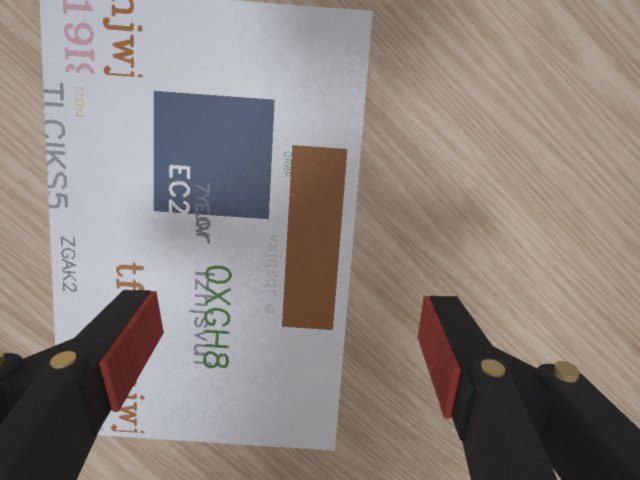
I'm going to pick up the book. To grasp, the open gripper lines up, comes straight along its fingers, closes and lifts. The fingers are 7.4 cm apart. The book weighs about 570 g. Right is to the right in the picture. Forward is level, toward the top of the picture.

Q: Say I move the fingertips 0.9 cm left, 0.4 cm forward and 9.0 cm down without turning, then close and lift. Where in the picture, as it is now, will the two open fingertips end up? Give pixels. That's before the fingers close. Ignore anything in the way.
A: (212, 243) and (359, 245)

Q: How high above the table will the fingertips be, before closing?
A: 1.2 cm

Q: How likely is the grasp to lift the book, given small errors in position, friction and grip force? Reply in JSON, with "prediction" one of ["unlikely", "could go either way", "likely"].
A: {"prediction": "unlikely"}

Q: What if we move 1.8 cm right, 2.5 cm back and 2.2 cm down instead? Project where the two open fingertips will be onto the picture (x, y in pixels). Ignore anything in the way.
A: (242, 359) and (454, 363)

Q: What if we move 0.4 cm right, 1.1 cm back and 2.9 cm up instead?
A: (129, 406) and (465, 413)

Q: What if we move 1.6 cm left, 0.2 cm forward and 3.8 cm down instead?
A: (158, 272) and (354, 276)

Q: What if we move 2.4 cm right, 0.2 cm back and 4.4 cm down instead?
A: (265, 278) and (453, 282)
